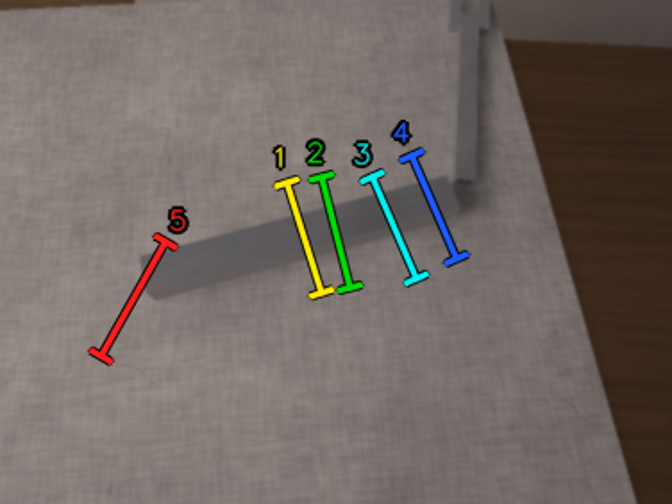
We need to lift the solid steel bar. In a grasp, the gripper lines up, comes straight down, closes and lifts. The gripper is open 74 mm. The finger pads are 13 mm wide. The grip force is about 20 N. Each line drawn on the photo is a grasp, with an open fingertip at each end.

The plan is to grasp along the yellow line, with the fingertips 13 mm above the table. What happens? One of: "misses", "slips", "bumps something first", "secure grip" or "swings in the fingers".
secure grip
